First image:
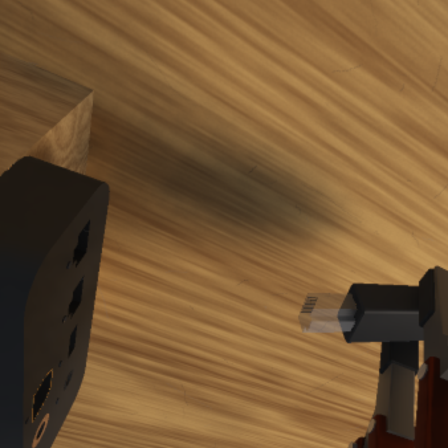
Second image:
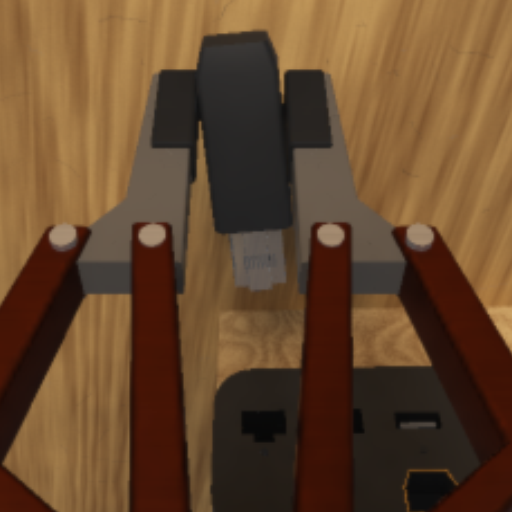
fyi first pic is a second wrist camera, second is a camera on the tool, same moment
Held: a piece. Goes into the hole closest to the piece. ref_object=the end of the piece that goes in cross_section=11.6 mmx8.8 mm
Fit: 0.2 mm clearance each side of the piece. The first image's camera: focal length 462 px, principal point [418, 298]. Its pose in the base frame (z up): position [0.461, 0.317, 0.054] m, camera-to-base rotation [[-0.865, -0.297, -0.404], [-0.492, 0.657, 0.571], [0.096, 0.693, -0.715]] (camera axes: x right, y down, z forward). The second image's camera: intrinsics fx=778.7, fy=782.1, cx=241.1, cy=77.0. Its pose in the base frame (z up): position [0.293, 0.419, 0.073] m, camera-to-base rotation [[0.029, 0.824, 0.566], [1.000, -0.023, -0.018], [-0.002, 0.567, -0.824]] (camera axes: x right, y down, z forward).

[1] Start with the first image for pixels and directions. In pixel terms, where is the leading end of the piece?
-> [304, 313]
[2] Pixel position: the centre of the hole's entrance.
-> [82, 243]
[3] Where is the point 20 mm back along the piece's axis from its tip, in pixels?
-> [362, 313]
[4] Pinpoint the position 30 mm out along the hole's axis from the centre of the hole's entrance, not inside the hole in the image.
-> [204, 279]
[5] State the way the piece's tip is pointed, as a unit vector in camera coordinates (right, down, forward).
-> [-0.83, -0.02, -0.55]
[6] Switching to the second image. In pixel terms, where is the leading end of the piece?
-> [260, 277]
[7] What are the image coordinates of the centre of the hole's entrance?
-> [263, 422]
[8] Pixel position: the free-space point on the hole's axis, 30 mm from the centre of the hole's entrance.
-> [262, 354]
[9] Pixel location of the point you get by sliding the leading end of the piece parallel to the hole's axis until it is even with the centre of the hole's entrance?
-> [264, 426]
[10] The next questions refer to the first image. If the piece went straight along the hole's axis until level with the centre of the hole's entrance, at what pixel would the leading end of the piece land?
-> [80, 246]
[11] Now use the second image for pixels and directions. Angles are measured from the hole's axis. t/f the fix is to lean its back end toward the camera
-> true
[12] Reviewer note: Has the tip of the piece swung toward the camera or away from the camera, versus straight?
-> The tip has swung 17.6° toward the camera.
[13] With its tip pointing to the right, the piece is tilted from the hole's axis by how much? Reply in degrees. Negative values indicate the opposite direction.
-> +4.5
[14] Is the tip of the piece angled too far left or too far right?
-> Too far right
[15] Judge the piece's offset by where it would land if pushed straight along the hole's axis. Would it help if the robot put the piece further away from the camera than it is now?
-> Yes
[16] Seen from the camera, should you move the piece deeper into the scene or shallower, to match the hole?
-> Deeper
